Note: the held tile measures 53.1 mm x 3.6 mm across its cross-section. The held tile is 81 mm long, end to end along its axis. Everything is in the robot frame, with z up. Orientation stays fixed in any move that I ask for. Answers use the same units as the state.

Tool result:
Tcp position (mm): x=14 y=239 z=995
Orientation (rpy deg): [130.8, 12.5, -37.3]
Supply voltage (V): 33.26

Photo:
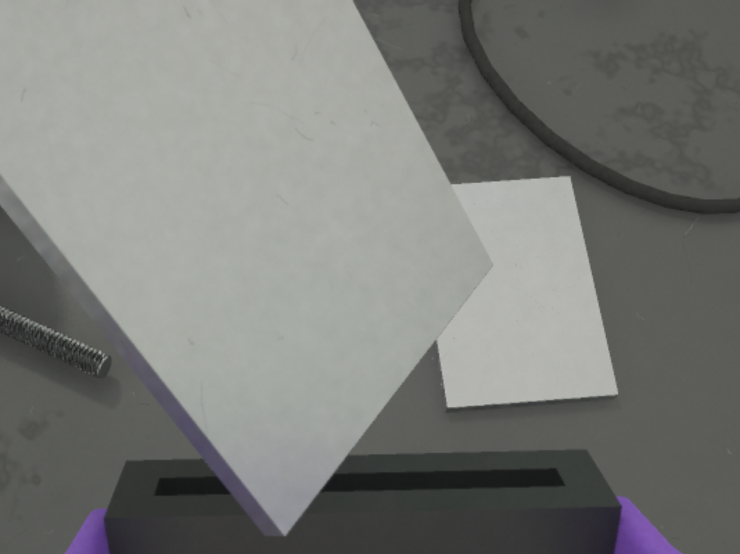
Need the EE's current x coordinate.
14 mm
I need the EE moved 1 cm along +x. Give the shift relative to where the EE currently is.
x=10 y=0 z=0
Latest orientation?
[130.8, 12.5, -37.3]
